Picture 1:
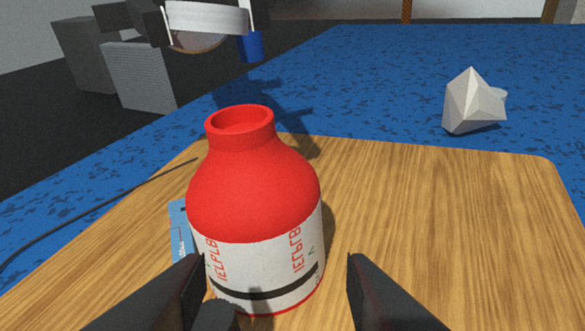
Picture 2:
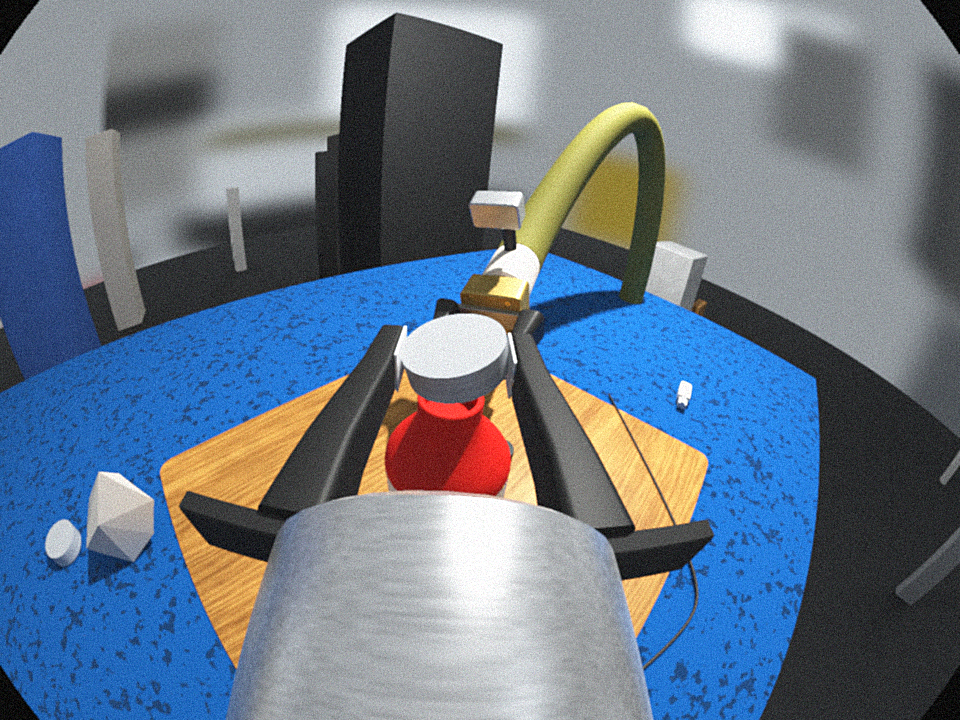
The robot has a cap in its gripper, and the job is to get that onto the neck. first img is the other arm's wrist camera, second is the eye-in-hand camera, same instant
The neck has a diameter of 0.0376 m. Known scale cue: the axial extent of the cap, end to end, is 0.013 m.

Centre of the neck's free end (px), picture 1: (238, 117)
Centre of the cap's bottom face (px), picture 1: (208, 32)
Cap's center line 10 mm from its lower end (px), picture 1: (208, 12)
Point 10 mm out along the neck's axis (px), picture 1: (235, 99)
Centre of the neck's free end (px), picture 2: (450, 396)
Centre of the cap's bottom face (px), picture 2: (458, 367)
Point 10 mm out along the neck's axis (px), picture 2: (451, 381)
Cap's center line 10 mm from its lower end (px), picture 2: (454, 348)
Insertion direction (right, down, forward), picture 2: [-0.09, 0.84, 0.53]
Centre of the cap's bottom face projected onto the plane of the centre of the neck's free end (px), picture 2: (453, 435)
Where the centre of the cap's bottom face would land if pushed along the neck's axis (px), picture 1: (223, 100)

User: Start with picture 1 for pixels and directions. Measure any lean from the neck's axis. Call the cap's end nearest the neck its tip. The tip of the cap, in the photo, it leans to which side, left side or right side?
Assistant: left

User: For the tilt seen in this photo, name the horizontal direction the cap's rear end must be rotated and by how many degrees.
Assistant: Left, 11.9°

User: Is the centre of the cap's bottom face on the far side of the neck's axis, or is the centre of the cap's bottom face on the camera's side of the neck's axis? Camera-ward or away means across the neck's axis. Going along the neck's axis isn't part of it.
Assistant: Far side

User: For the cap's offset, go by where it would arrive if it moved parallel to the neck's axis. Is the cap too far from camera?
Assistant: Yes

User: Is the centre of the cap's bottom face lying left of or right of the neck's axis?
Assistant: Left

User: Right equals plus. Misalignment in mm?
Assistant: -6.8 mm

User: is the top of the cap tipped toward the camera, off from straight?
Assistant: no
